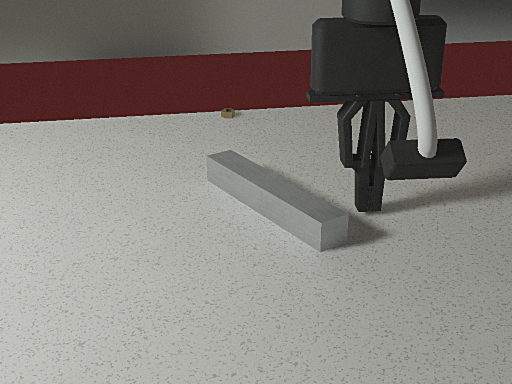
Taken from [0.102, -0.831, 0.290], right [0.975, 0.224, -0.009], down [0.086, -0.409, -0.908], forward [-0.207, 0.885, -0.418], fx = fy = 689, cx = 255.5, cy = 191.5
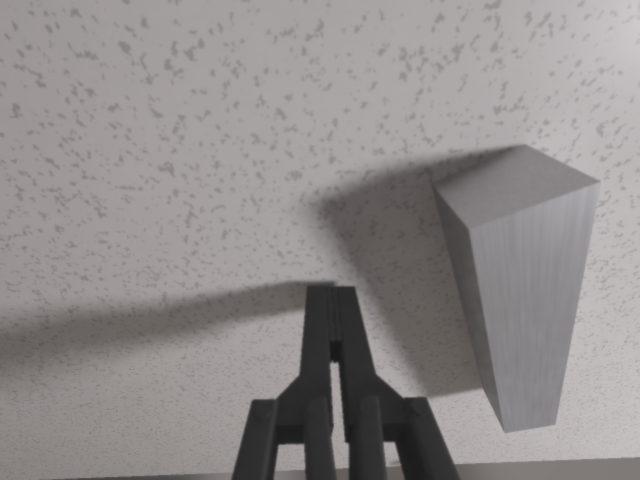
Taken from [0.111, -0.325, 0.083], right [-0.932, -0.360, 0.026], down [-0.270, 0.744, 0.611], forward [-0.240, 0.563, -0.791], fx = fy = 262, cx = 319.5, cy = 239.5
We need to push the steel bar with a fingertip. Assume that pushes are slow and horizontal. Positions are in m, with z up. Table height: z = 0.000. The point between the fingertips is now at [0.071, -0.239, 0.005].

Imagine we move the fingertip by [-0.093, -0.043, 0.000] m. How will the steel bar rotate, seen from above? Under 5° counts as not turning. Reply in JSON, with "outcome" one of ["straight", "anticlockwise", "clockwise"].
{"outcome": "clockwise"}
